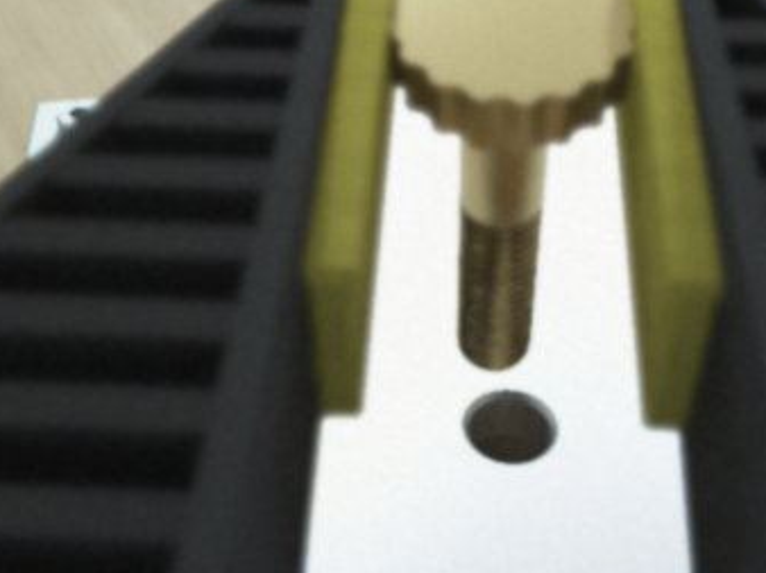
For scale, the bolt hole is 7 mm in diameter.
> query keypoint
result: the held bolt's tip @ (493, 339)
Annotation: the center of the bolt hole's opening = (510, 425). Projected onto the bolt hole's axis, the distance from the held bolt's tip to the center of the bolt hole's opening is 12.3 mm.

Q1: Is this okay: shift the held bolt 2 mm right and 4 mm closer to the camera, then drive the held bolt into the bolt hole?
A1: No. That move goes the wrong way. Swing the held bolt's rear end 15° farther from the camera, pivoting on its tip. Shift the held bolt 2 mm right and 4 mm farther from the camera. Then guide it straight in.
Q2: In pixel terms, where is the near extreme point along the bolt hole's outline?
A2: (508, 460)
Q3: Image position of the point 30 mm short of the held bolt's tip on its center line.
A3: (509, 52)
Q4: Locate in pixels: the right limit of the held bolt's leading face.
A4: (532, 342)
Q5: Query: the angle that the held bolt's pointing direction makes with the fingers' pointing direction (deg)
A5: 90°
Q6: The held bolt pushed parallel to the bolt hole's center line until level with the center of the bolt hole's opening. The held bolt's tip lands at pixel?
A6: (486, 460)
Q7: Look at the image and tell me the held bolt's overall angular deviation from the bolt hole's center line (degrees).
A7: 15°
